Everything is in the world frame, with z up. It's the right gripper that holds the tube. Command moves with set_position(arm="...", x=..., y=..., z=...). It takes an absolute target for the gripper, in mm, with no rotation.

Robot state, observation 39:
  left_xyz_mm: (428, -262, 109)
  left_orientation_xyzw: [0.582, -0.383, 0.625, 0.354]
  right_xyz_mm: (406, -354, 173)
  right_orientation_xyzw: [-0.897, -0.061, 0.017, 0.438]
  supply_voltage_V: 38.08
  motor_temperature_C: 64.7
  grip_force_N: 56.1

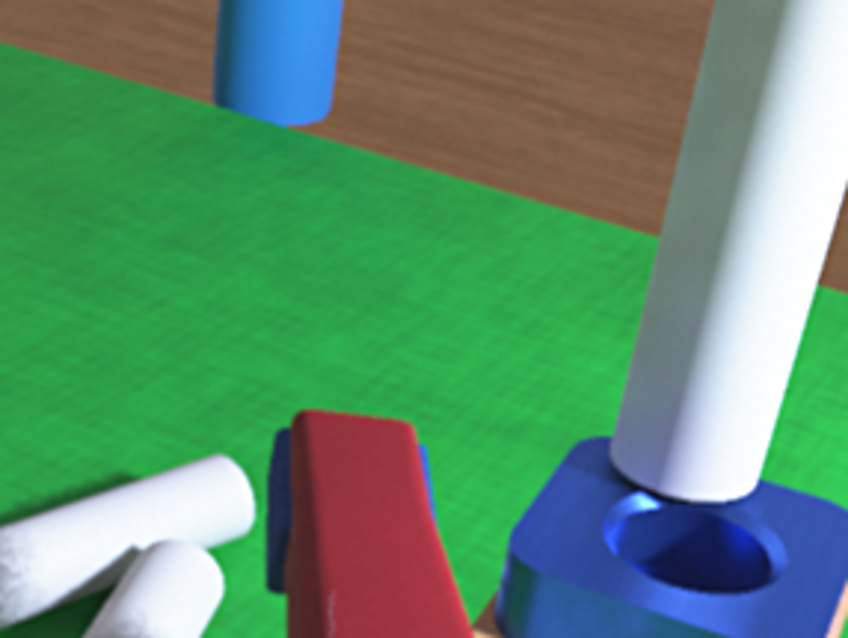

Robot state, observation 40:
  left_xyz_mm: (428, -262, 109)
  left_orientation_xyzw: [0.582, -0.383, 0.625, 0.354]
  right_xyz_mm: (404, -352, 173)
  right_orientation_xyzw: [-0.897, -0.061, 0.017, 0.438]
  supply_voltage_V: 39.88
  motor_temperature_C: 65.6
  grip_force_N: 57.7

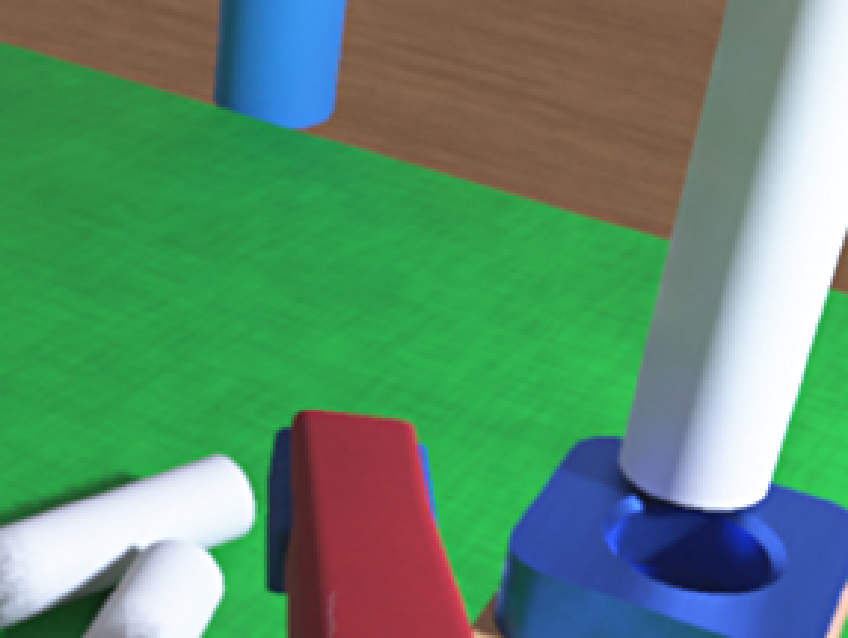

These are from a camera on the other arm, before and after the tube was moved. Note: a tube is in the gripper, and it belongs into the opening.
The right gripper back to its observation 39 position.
set_position(arm="right", x=406, y=-354, z=173)

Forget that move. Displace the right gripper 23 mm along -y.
set_position(arm="right", x=404, y=-375, z=173)
